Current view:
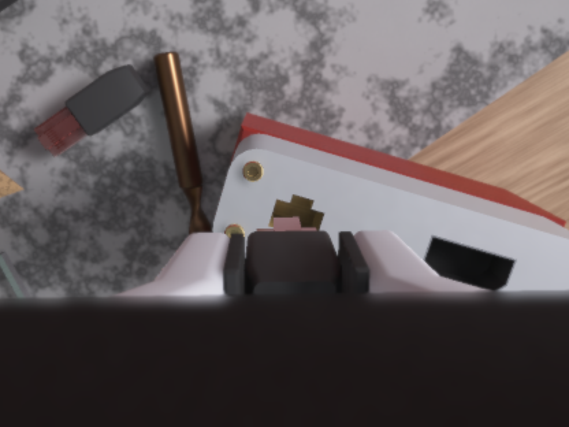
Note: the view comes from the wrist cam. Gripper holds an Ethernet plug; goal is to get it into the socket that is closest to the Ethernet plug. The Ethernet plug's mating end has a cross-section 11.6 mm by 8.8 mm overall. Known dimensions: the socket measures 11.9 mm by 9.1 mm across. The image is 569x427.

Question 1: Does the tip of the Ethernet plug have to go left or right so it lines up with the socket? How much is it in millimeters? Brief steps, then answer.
Tip at (286, 244), socket at (296, 219)
Gap along the axis ≈ 25.5 mm
Pushed straight in, it lands at (283, 215)
Its miss has a component of 13.1 px left
Scale that way ≈ 4.25 px/mm
Offset = 13.1 / 4.25 = 3.1 mm
Answer: 3.1 mm right
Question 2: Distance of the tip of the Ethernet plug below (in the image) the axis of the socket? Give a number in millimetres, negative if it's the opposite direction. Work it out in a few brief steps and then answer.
Tip at (286, 244), socket at (296, 219)
Gap along the axis ≈ 25.5 mm
Pushed straight in, it lands at (283, 215)
Its miss has a component of 4.6 px up in the image
Scale that way ≈ 4.14 px/mm
Offset = 4.6 / 4.14 = 1.1 mm
Answer: -1.1
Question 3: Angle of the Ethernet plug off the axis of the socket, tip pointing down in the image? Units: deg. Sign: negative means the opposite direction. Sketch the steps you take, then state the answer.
Tip at (286, 244)
20 mm back along its center line: (289, 274)
If it were straight, that would be at (289, 276)
The difference has a component of 1.9 px up in the image
At about 5.74 px/mm, that's 1.9 / 5.74 = 0.3 mm
Its rear end leans asin(0.3 / 20) = 1° that way, so its tip points down in the image
Answer: 1
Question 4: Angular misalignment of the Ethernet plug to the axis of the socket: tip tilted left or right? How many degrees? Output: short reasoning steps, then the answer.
Tip at (286, 244)
20 mm back along its center line: (289, 274)
If it were straight, that would be at (289, 276)
The difference has a component of 0.4 px right
At about 5.99 px/mm, that's 0.4 / 5.99 = 0.1 mm
Its rear end leans asin(0.1 / 20) = 0° that way
Answer: 0°
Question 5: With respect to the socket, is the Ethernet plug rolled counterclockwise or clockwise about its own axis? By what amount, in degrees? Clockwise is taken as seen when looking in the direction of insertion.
17° counterclockwise
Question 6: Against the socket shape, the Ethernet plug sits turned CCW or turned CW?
CCW
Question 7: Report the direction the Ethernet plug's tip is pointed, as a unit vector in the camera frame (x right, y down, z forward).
[-0.01, -0.16, 0.99]
